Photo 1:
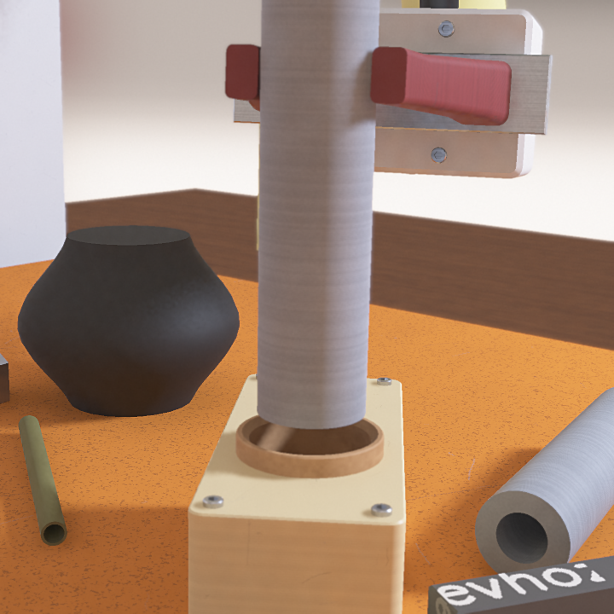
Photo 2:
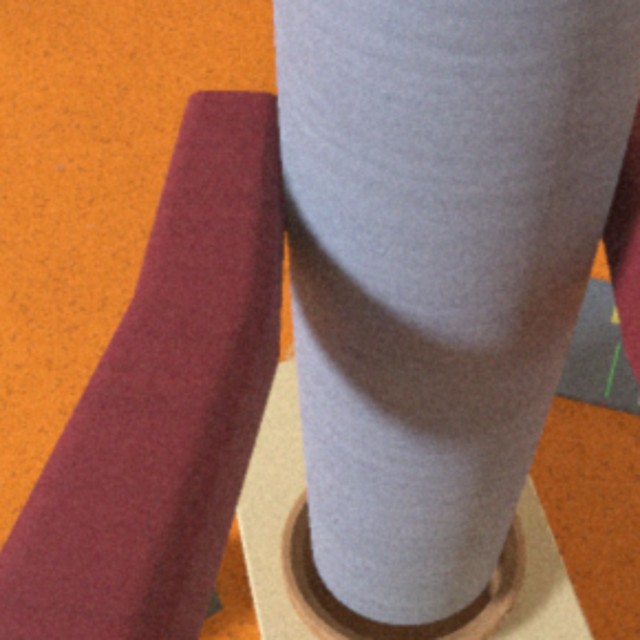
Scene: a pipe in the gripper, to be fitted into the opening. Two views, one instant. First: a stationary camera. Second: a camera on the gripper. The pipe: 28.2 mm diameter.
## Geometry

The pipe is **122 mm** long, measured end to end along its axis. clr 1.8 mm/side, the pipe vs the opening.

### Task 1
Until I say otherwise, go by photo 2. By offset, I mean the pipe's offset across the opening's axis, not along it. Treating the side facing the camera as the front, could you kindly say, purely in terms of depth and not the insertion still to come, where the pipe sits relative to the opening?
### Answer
In front of it
